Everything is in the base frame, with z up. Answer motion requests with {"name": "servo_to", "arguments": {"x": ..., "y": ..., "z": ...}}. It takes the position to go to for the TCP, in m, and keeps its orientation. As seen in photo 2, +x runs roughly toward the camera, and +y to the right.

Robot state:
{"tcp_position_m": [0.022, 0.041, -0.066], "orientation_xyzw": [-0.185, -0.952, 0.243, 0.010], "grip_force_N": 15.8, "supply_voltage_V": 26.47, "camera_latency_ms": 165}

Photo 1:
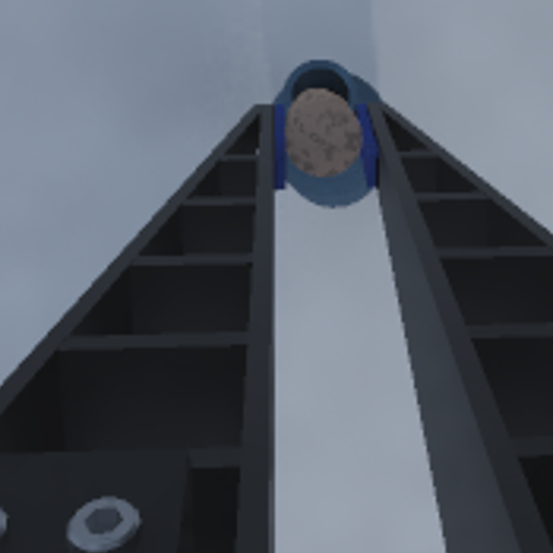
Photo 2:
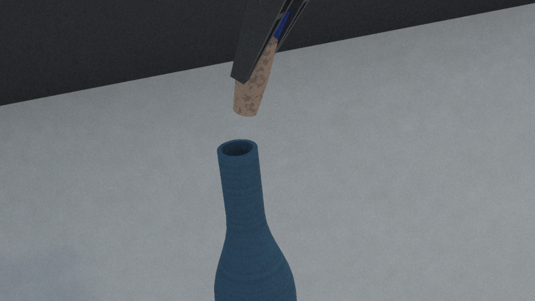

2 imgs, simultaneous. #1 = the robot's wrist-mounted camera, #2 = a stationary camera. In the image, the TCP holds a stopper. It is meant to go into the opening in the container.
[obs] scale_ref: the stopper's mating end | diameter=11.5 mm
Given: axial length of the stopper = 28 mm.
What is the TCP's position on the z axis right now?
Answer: -0.066
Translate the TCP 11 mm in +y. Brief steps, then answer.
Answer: Now at [0.022, 0.041, -0.066]
Move by [0.000, 0.011, 0.000]
x: 0.022 + 0.000 = 0.022
y: 0.041 + 0.011 = 0.052
z: -0.066 + 0.000 = -0.066
So: {"name": "servo_to", "arguments": {"x": 0.022, "y": 0.052, "z": -0.066}}
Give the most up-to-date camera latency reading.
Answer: 165 ms
